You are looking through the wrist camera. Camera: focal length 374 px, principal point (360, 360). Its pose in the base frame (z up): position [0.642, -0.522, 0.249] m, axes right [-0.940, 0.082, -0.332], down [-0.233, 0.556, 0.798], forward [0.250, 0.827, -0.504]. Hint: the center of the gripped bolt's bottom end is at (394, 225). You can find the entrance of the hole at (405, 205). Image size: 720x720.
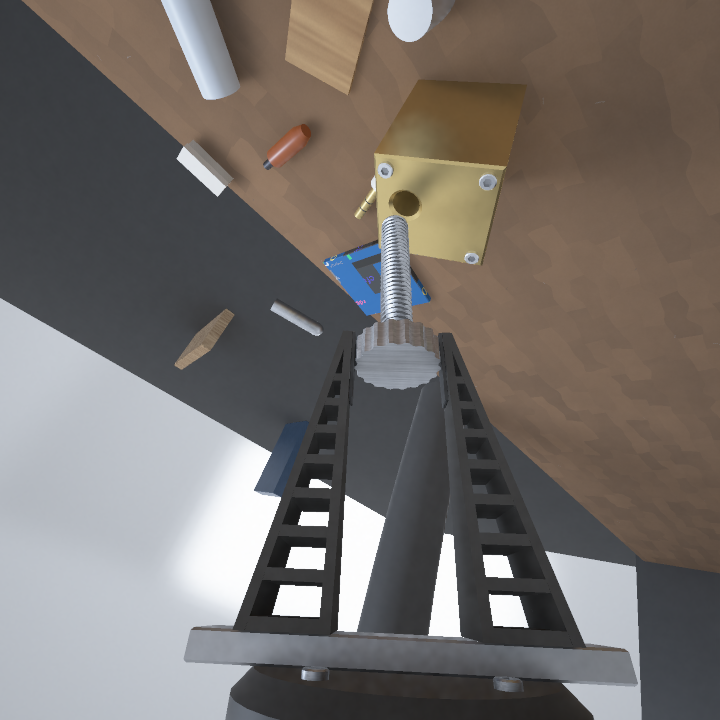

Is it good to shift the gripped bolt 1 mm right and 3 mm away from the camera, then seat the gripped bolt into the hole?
Not yet. That move goes the wrong way. Swing the gripped bolt's tail end 15.9° left and 6.4° away from the camera, pivoting on its tip. Move the gripped bolt 1 mm right and 3 mm toward the camera. Then push it straight in.
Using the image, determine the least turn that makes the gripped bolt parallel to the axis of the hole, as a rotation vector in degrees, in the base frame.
[0, 17, 0]
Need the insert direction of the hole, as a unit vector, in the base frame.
[0.00, 0.00, -1.00]
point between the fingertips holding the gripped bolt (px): (396, 336)
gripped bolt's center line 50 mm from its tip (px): (396, 310)
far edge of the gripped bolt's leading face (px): (390, 236)
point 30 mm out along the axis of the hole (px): (385, 248)
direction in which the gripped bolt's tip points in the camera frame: [0.04, -0.83, 0.56]
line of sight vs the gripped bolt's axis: 36.5°
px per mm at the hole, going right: 2.2
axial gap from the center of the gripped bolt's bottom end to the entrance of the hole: 11 mm
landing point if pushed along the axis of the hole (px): (401, 211)
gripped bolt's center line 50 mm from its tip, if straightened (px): (357, 307)
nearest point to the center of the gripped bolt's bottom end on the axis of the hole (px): (398, 220)
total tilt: 17.1°
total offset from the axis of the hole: 4 mm
